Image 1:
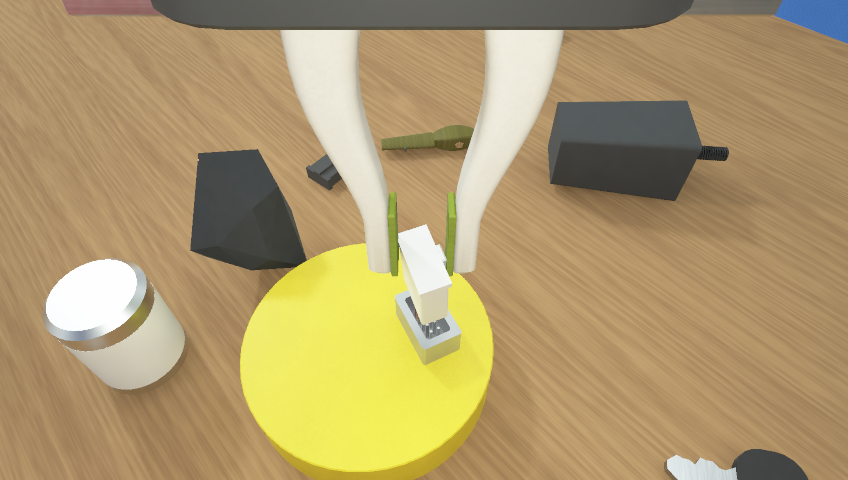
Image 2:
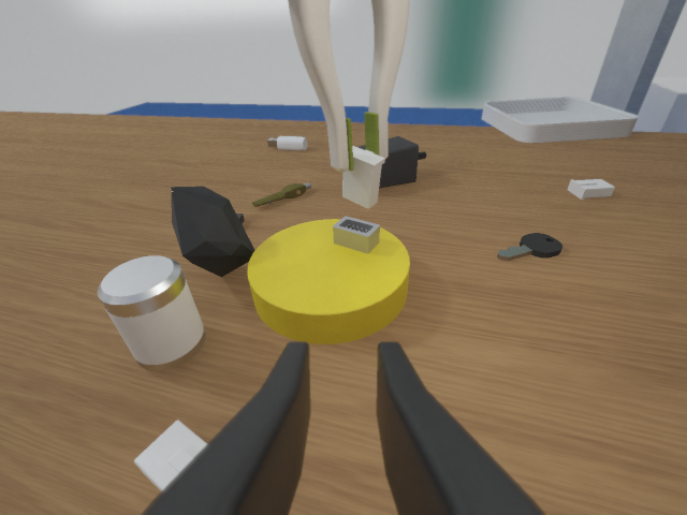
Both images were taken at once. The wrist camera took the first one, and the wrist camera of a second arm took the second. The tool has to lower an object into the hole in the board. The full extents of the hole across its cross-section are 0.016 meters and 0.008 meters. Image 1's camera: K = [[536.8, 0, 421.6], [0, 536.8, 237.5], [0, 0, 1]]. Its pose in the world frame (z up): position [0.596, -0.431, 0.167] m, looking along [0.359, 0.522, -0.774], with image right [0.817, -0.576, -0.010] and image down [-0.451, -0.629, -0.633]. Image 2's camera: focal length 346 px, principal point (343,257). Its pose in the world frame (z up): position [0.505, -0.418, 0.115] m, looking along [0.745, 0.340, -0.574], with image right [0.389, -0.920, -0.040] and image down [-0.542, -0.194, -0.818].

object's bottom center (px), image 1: (425,296)
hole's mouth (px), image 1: (427,313)
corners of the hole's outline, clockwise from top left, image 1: (404,298), (427,289), (451,329), (427,340)
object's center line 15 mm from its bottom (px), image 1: (423,272)
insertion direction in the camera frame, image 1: [0.01, 0.63, 0.77]
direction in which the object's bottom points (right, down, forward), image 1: [0.03, 0.49, 0.87]
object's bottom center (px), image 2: (359,199)
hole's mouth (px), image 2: (356,225)
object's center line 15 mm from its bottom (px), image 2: (361,170)
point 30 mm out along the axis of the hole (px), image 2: (354,168)
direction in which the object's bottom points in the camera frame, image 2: [-0.03, 0.72, 0.69]
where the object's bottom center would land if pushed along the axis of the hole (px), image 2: (360,229)
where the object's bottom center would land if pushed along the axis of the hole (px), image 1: (425,326)
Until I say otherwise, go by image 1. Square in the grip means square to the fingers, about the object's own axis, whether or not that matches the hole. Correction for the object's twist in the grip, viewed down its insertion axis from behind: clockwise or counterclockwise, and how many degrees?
Clockwise 20°
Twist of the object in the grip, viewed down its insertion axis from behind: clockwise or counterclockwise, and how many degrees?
Counterclockwise 20°
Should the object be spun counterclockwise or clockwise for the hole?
Counterclockwise
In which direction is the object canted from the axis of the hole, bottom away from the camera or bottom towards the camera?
away
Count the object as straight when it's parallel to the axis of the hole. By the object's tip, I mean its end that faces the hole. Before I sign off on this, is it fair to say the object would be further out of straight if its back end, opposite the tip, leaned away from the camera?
No
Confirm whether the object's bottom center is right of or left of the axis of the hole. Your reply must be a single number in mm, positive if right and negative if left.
-1
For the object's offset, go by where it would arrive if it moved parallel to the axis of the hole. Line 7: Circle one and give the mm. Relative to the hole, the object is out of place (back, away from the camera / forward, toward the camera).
Forward, toward the camera, 4 mm
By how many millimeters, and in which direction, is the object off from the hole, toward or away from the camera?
4 mm toward the camera
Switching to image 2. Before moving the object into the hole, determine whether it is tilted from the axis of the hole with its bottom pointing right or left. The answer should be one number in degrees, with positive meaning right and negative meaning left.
-4
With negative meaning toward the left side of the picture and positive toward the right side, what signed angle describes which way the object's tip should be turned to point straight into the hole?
+4°
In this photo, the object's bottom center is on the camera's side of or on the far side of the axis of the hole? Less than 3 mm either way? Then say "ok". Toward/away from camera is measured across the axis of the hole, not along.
camera's side
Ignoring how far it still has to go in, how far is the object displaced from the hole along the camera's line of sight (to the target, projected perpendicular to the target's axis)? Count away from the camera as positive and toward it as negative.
-4 mm
